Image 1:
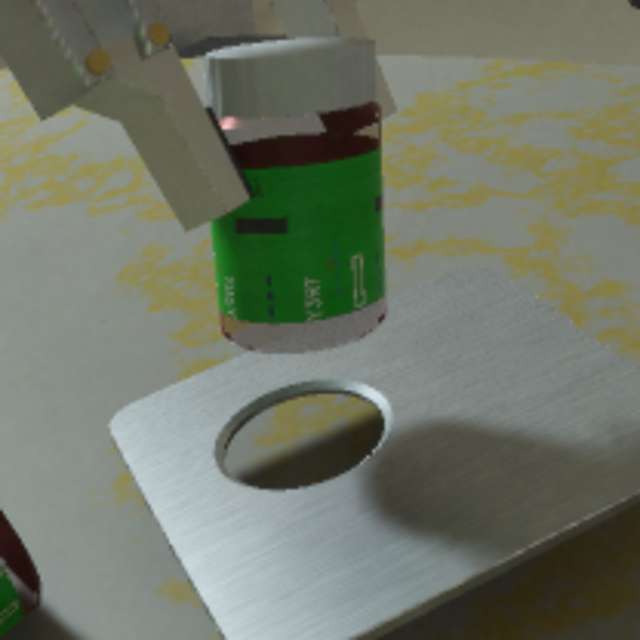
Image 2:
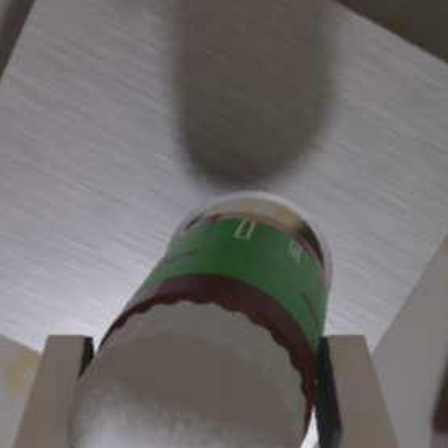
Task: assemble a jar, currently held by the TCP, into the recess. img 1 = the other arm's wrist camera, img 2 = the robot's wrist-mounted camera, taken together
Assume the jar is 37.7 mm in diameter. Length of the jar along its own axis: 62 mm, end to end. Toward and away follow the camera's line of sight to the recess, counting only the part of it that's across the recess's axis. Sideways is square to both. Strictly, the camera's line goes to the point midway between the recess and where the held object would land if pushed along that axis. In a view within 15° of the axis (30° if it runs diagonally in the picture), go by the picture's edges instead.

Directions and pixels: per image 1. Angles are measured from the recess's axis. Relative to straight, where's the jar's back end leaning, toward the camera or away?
It's leaning away from the camera.
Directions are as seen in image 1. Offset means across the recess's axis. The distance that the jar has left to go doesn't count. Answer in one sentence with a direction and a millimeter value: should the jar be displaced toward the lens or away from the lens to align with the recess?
It should be displaced 2.9 mm away from the lens.
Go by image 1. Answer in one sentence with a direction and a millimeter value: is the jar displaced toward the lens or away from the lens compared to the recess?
It is displaced 2.9 mm toward the lens.
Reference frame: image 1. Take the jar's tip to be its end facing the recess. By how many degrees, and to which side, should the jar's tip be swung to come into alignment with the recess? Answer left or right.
7 degrees, right
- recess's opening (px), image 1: (302, 431)
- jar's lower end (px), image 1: (304, 326)
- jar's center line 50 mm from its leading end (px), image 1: (291, 103)
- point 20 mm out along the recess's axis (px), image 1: (284, 360)
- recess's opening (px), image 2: (247, 273)
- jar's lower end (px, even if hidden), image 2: (243, 289)
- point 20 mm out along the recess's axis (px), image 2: (252, 301)
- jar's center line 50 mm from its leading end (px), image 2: (197, 400)
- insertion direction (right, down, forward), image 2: [0.00, -0.29, 0.96]
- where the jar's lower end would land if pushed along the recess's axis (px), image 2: (238, 250)
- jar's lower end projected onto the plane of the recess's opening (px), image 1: (328, 431)
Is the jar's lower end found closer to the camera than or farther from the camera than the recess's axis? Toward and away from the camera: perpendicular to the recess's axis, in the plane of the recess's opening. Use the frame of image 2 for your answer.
closer
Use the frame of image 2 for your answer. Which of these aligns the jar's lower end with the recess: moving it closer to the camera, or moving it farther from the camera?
farther
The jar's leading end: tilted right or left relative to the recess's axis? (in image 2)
right
